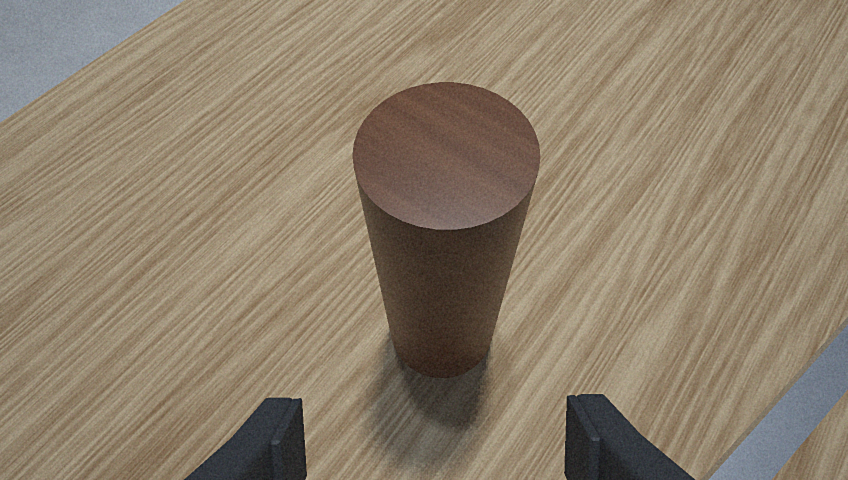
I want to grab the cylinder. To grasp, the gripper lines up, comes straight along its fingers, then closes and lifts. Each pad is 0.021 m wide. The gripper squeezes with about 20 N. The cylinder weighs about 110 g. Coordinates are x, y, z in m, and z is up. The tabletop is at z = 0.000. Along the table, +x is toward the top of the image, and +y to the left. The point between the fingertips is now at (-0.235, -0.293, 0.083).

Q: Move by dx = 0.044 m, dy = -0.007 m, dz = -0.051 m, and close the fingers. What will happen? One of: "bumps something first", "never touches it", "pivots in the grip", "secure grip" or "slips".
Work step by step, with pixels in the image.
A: Open fingertips: (367, 334) and (538, 331)
Their height above the table: 0.032 m
Way in: clear.
The fingers overlap it by 0.025 m from their tips.
Width at the pads: 0.041 m
Once gripped, the pads press on it about 20° from head-on.
Weight: about 110 g
Center of mass: (443, 264)
The pads can hold that.
Answer: secure grip
